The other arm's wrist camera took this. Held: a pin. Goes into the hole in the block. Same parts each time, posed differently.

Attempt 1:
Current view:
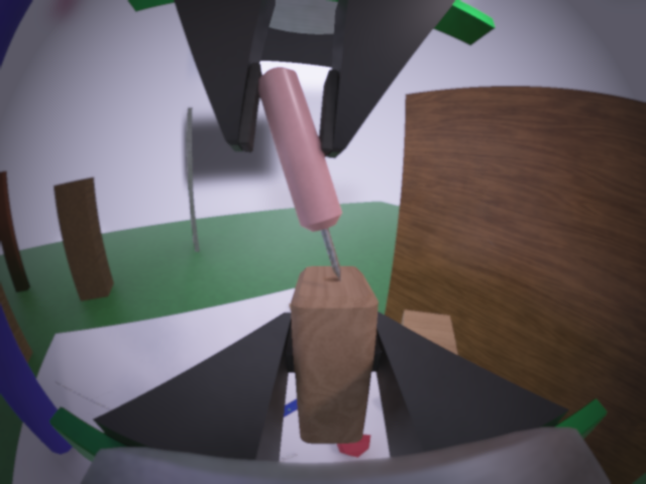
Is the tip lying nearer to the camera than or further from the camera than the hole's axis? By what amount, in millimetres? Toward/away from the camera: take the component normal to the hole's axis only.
Nearer, 9.1 mm
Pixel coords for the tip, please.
(340, 281)
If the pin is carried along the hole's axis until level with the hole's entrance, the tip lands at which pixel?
(340, 289)
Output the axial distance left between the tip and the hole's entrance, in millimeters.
2.1 mm

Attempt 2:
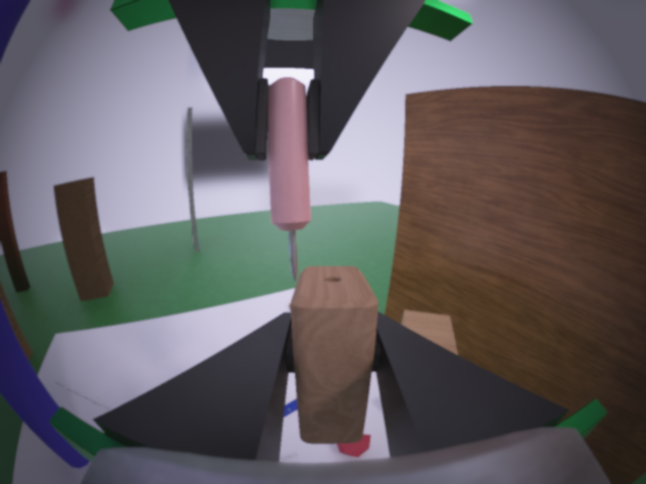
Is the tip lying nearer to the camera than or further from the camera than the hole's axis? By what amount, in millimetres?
Nearer, 4.6 mm
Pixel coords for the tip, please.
(295, 281)
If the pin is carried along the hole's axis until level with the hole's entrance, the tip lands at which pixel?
(295, 284)
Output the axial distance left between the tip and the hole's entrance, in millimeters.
0.7 mm

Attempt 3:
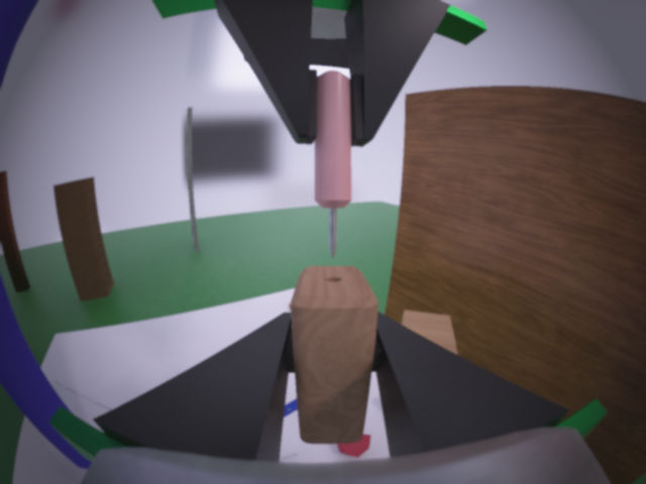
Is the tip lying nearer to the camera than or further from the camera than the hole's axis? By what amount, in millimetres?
0.0 mm
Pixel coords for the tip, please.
(332, 258)
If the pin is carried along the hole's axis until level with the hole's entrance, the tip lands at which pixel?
(332, 278)
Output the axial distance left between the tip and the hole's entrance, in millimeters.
5.7 mm
